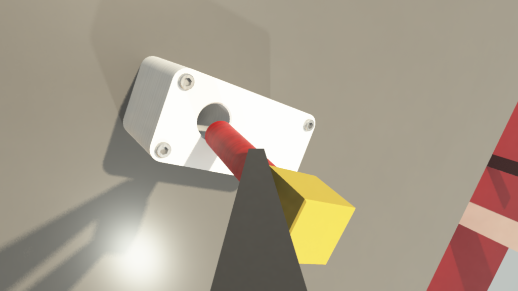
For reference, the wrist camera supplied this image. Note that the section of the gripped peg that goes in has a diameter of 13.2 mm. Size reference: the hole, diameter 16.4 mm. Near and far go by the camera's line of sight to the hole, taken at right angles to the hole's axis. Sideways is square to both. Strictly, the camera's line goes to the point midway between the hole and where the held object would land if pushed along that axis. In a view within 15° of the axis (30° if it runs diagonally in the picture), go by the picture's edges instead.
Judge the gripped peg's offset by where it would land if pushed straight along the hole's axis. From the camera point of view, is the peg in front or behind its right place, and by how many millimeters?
Behind, 4.1 mm

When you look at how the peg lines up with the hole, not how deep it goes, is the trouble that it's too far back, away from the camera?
Yes

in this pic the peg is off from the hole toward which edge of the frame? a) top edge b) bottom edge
b

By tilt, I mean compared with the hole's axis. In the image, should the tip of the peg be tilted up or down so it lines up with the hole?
down

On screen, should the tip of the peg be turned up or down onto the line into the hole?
down

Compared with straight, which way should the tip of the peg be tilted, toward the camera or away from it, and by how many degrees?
Toward the camera, 3°
